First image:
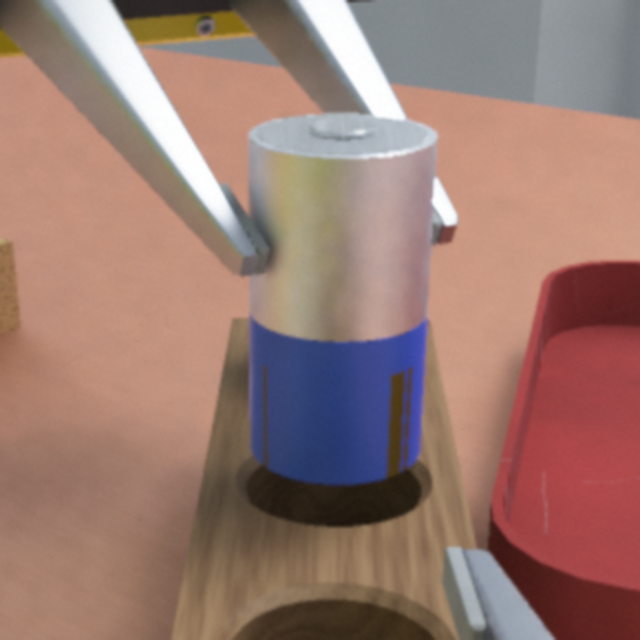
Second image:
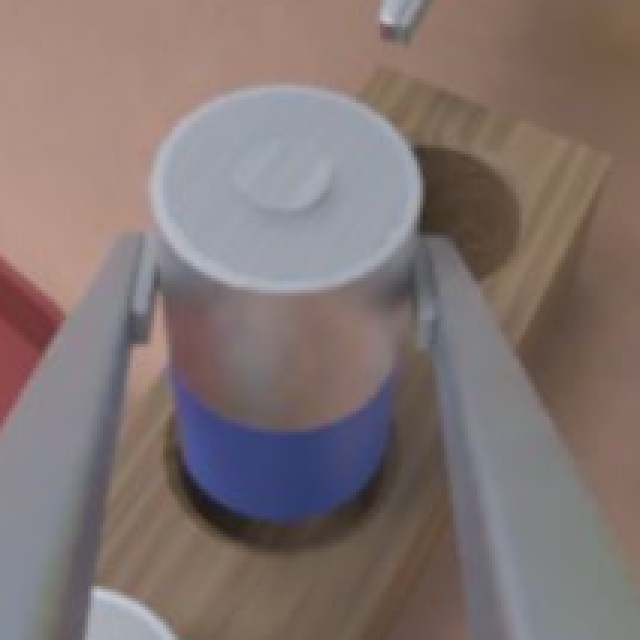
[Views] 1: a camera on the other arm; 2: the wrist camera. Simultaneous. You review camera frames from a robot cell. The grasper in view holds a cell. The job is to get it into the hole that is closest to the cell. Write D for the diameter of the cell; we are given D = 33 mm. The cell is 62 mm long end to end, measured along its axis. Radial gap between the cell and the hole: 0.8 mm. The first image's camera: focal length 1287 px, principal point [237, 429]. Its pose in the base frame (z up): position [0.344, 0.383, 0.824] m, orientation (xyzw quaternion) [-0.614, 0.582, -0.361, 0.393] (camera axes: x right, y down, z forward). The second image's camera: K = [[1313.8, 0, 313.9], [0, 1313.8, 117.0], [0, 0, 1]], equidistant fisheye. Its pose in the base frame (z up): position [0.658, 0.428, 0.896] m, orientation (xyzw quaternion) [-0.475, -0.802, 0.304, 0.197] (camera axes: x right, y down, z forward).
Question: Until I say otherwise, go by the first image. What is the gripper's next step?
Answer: It's lined up and straight, so slide it straight in.
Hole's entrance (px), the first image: [333, 478]
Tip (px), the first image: [334, 446]
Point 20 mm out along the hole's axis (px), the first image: [335, 385]
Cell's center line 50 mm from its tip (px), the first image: [340, 194]
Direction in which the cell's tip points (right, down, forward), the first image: [0.01, 0.90, 0.43]
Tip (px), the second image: [282, 427]
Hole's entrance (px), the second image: [281, 449]
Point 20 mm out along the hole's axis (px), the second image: [282, 386]
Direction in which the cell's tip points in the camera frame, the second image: [-0.03, 0.68, 0.73]
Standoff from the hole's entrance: 7 mm
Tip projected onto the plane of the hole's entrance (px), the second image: [281, 448]
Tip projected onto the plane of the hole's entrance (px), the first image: [334, 478]
